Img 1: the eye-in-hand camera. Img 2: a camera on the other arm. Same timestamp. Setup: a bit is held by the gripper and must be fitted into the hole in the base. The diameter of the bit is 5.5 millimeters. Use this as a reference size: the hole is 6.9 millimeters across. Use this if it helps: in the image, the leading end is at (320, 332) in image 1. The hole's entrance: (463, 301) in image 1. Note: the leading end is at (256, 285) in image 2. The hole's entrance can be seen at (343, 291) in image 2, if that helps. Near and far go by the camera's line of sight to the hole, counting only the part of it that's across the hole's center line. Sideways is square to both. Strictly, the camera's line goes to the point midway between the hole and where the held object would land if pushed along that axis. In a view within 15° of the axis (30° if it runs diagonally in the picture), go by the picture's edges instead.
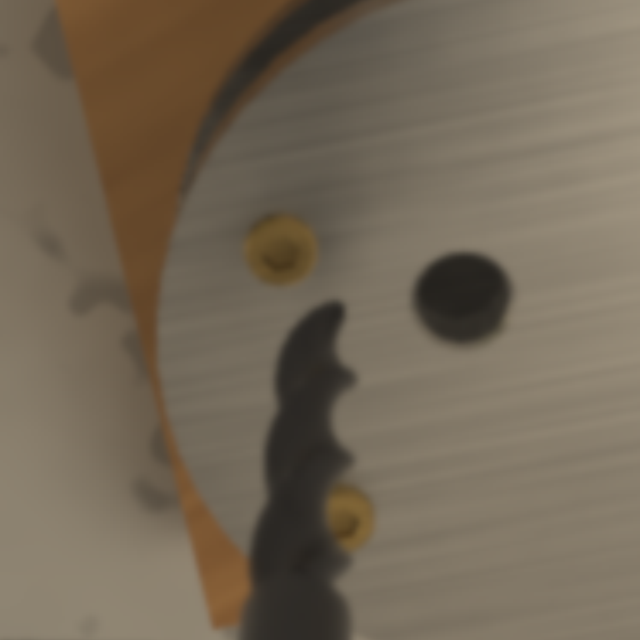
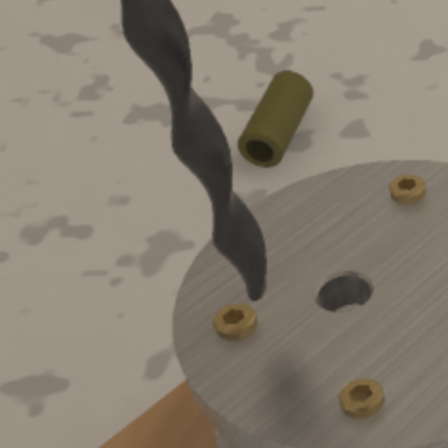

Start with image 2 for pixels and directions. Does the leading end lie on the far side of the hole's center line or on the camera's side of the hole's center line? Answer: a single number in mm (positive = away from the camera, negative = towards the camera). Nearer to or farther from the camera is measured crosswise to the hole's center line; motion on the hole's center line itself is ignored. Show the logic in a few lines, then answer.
Image 2: leading end at (256, 285), hole at (343, 291)
Image 1: leading end at (320, 332), hole at (463, 301)
Let g be the gap along the axis, d the offset away from image 2's camera, and s the offset to the right in image 2
s ≈ -9.9 mm
In image 2 it looks 3.1 mm out along the axis: 0.72 g + 0.7 d + 0.03 s = 3.1
In image 1 it looks -0.1 mm out along the axis: 0.33 g - 0.77 d + 0.54 s = -0.1
Solving: g = 8.0 mm, d = -3.4 mm
Answer: -3.4

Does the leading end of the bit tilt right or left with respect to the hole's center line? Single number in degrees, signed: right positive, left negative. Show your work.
Leading end at (256, 285)
30 mm back along its center line: (173, 79)
If it were straight, that would be at (185, 76)
The difference has a component of 11.7 px left
At about 10.71 px/mm, that's 11.7 / 10.71 = 1.1 mm
Its rear end leans asin(1.1 / 30) = 2° that way, so its leading end points right
Answer: 2
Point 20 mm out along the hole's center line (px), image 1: (485, 402)
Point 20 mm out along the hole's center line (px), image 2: (313, 174)
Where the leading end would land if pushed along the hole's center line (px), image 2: (271, 329)
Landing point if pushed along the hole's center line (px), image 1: (319, 295)

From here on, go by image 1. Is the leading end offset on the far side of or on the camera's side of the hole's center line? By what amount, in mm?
Camera's side, 1.8 mm

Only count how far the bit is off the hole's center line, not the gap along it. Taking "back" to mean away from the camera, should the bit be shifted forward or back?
back

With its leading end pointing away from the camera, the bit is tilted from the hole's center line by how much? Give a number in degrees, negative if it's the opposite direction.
1
